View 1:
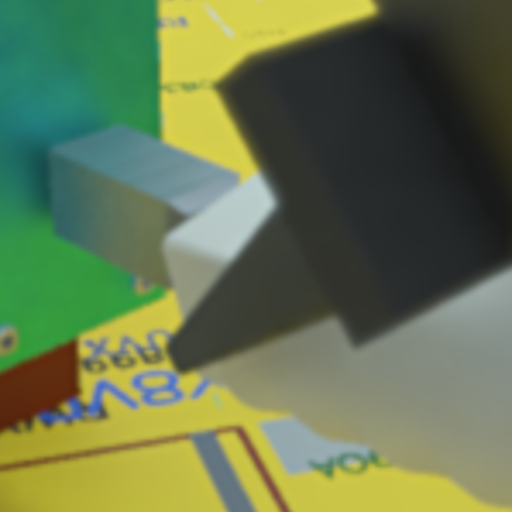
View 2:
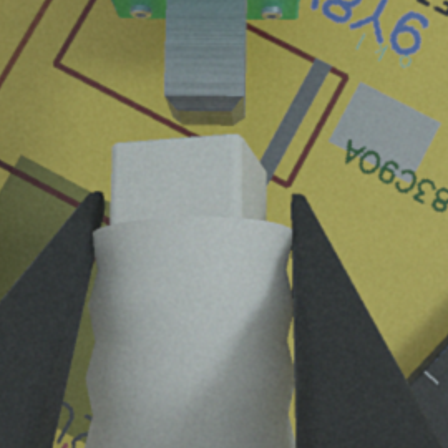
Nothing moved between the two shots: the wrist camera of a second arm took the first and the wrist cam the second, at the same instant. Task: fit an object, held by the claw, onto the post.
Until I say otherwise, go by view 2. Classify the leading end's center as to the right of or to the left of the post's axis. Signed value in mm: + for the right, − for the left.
-2.1
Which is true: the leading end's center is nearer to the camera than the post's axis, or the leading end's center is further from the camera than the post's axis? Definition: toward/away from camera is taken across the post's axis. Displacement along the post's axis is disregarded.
Further
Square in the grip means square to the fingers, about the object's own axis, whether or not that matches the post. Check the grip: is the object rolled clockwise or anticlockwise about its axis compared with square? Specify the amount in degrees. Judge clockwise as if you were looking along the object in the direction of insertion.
11.7° anticlockwise
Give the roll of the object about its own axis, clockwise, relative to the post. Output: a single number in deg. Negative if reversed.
-11.6
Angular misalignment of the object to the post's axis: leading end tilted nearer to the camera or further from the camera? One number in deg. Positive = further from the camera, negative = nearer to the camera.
4.8
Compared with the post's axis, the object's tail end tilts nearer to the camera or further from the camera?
Nearer
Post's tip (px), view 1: (214, 236)
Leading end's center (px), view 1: (237, 269)
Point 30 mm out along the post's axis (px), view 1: (385, 314)
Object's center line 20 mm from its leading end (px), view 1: (354, 309)
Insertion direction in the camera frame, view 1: [-0.74, -0.31, 0.60]
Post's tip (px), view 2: (206, 118)
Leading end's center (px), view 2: (193, 158)
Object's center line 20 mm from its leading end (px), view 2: (191, 273)
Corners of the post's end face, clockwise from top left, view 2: (177, 110), (231, 111), (233, 125), (182, 125)
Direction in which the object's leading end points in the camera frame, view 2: [-0.01, -0.98, 0.21]
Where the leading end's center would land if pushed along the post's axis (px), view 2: (193, 120)
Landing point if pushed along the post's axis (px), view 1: (202, 252)
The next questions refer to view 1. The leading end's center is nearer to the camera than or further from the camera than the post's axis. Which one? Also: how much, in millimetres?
0.9 mm nearer
